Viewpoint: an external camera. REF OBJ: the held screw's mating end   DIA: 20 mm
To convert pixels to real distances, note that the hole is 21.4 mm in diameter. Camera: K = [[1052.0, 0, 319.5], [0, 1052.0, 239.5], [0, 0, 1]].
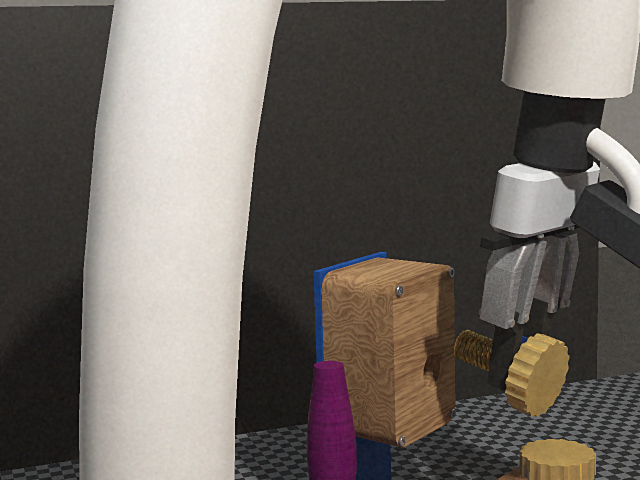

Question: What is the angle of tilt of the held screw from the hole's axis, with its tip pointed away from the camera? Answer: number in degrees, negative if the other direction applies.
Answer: 1
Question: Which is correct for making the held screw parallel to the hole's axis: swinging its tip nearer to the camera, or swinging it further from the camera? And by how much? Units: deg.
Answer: 1° nearer
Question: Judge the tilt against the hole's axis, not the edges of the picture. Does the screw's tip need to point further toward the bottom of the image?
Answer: Yes
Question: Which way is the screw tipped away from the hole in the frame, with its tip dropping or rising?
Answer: rising
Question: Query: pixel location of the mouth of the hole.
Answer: (433, 370)
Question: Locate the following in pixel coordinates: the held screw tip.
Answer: (462, 343)
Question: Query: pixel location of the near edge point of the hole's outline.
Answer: (425, 369)
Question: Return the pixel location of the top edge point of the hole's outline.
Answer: (436, 354)
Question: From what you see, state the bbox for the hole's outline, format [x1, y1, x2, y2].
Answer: [425, 354, 442, 387]
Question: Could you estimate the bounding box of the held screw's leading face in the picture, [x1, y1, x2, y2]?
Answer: [453, 330, 470, 357]
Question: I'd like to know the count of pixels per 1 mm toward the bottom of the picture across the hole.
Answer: 1.6
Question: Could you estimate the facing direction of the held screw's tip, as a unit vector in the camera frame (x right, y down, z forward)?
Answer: [-0.73, -0.28, 0.63]
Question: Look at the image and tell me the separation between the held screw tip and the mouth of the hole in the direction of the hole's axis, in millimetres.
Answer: 17.5
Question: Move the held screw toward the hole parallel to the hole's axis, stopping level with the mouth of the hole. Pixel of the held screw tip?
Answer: (438, 339)
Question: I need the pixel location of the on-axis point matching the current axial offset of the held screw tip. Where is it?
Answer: (457, 375)
